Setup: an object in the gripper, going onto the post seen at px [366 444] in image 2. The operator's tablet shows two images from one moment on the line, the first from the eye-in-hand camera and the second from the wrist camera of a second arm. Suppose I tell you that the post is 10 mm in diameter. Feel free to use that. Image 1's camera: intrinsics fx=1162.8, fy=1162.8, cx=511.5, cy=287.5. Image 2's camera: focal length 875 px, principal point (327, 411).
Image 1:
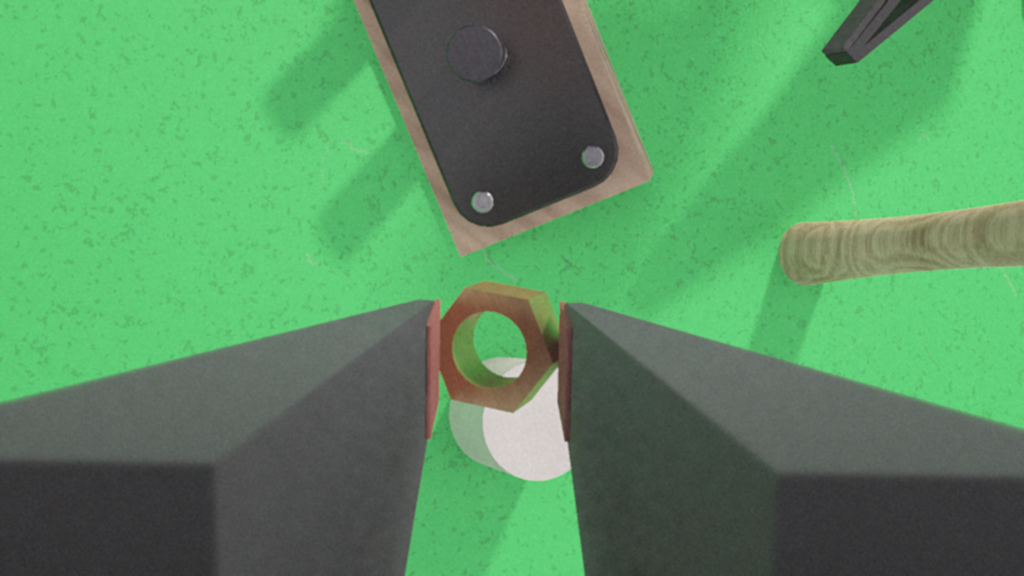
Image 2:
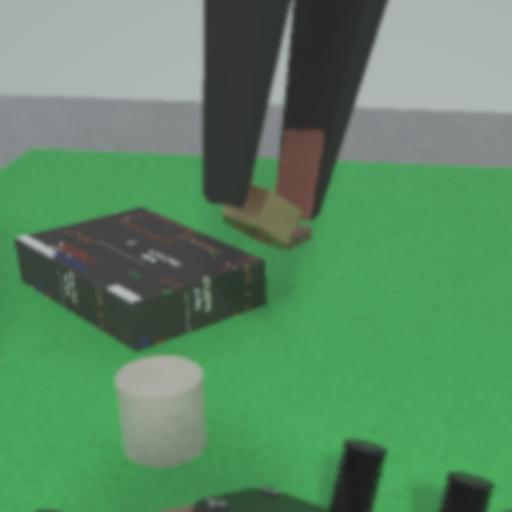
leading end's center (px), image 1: (508, 340)
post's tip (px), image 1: (473, 53)
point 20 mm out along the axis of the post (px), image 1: (462, 46)
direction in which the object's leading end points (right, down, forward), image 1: [0.32, -0.12, 0.94]
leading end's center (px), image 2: (253, 233)
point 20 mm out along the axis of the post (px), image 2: (388, 349)
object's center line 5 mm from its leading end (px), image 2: (262, 213)
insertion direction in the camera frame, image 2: [-0.22, 0.96, 0.15]
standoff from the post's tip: 37.2 mm
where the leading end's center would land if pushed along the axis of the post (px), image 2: (220, 390)
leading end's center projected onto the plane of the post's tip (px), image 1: (521, 300)

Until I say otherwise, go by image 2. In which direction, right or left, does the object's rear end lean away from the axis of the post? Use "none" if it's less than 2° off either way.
right

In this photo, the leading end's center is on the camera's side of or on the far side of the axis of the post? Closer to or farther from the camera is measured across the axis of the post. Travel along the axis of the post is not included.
far side

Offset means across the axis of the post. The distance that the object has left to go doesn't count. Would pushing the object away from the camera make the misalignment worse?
Yes

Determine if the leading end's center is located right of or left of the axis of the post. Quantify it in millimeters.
left, 33.9 mm

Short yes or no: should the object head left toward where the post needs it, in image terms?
No

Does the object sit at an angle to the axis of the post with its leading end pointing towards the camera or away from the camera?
towards
